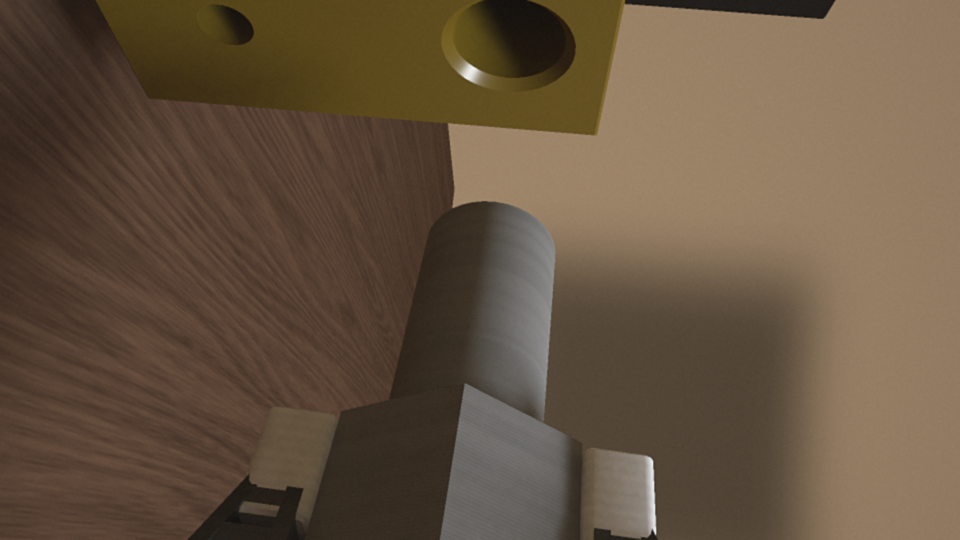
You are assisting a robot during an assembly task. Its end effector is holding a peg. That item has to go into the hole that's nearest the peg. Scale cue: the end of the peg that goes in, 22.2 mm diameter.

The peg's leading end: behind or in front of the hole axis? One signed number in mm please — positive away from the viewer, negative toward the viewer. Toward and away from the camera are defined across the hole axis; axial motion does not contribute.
1
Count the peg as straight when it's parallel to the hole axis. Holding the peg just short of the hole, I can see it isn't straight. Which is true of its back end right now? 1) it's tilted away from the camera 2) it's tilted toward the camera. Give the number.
2
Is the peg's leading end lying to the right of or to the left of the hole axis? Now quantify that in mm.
right, 1 mm
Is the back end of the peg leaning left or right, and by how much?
Left, 2°
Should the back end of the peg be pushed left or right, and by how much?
Right, 2°
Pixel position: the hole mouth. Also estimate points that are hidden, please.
(508, 47)
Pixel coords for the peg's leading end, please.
(490, 251)
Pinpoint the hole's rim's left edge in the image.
(451, 41)
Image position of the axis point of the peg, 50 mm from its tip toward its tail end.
(450, 511)
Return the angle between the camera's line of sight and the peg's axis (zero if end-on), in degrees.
43 deg
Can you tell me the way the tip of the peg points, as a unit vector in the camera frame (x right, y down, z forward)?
[0.11, -0.68, 0.72]
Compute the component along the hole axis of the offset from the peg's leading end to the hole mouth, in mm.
45 mm
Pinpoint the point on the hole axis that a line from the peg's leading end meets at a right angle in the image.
(485, 248)
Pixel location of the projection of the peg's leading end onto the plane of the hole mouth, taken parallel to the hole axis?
(512, 51)
